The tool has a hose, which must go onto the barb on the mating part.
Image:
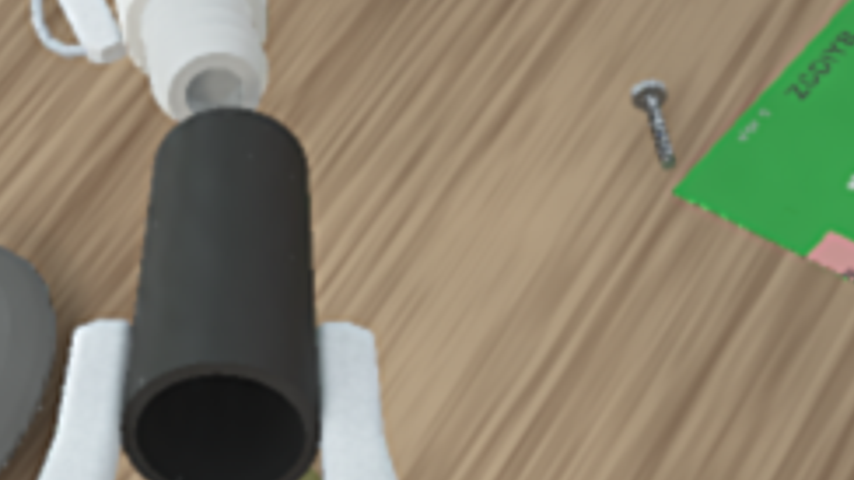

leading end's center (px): [230, 172]
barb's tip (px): [214, 94]
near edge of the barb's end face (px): [204, 54]
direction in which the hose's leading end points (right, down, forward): [0.03, -0.58, 0.81]
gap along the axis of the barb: 17.4 mm
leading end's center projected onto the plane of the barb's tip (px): [213, 106]
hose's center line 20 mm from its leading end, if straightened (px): [254, 262]
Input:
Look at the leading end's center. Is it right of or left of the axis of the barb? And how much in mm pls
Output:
0.6 mm left
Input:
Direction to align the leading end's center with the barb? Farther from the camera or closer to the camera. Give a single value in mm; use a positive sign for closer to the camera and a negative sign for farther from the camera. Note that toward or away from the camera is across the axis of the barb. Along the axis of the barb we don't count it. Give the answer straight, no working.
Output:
+2.1
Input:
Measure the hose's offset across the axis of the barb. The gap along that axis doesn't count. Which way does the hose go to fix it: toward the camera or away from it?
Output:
Toward the camera, 2.1 mm.
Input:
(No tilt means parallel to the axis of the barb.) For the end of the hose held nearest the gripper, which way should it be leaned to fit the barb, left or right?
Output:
right
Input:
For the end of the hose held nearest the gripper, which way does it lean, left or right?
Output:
left
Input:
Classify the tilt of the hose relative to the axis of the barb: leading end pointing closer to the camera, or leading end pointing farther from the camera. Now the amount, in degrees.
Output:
2 degrees farther
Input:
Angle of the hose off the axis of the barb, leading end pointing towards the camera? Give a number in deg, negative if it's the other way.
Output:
-2
